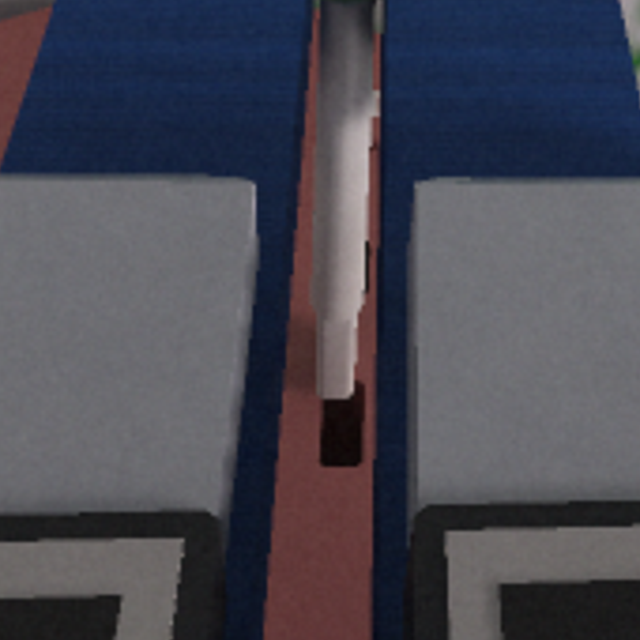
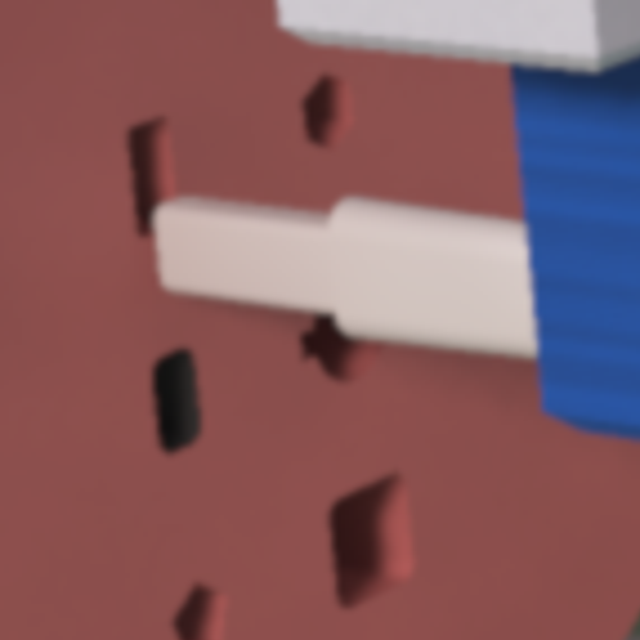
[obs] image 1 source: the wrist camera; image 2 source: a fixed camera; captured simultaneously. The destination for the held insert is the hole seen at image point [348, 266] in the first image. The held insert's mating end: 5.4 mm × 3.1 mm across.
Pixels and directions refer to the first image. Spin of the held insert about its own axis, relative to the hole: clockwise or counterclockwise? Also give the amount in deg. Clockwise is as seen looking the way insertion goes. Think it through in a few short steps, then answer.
Across its tip, its midline runs from (316, 368) to (354, 367)
Matched to the hole, that would run from (316, 368) to (354, 367)
So it's rolled about 0°
Answer: 0°
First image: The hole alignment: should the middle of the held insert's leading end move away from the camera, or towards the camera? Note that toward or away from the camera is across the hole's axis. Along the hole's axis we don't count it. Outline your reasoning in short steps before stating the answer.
The first image: tip at (335, 368), hole at (348, 266)
The second image: tip at (174, 243), hole at (176, 400)
Let g be the gap along the axis, d the offset away from the first image's camera, and s the offset to the right in the first image
s ≈ -0.8 mm
In the first image it looks -7.8 mm out along the axis: 0.53 g + 0.85 d + 0.01 s = -7.8
In the second image it looks -9.0 mm across the axis (down is positive): 0.92 d + 0.39 s = -9.0
Solving: g = 0.4 mm, d = -9.4 mm
Answer: Away
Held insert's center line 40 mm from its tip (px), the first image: (346, 33)
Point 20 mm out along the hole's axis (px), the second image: (433, 440)
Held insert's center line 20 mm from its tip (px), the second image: (433, 277)
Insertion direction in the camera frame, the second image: [-0.81, -0.04, 0.58]
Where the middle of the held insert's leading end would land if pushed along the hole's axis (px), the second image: (169, 242)
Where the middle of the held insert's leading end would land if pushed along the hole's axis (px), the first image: (335, 370)
